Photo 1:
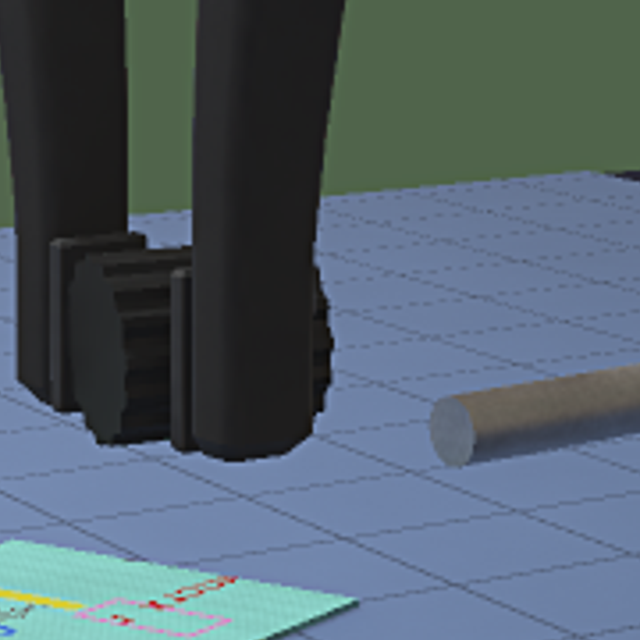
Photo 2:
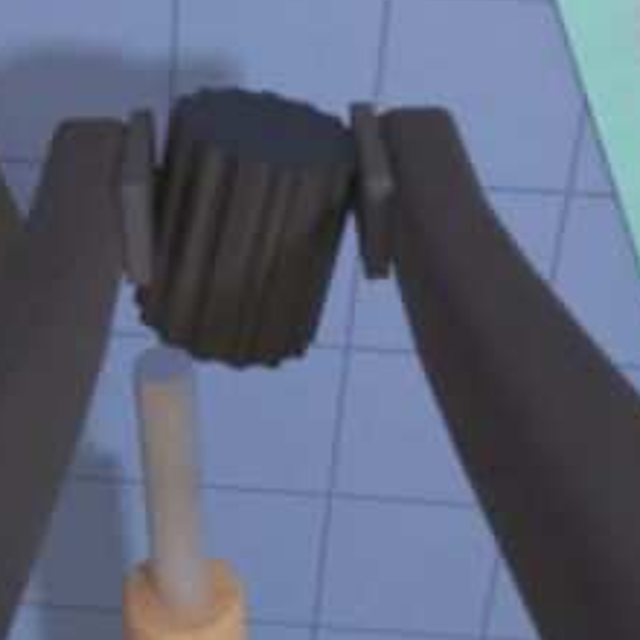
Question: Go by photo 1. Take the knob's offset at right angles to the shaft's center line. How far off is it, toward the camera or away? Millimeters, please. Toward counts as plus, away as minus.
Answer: -4.3 mm
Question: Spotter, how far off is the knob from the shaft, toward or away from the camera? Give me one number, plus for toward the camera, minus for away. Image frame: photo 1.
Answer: -4.3 mm
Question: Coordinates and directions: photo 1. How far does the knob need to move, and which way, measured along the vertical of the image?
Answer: 11.7 mm toward the bottom
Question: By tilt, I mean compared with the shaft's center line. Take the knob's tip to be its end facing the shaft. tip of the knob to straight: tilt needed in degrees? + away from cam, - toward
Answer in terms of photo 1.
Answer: +14°
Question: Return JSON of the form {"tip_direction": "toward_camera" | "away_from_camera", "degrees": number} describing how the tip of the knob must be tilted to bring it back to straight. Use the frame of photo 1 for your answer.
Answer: {"tip_direction": "away_from_camera", "degrees": 14}
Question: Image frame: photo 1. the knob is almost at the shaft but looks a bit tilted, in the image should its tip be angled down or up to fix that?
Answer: its tip should be angled up.
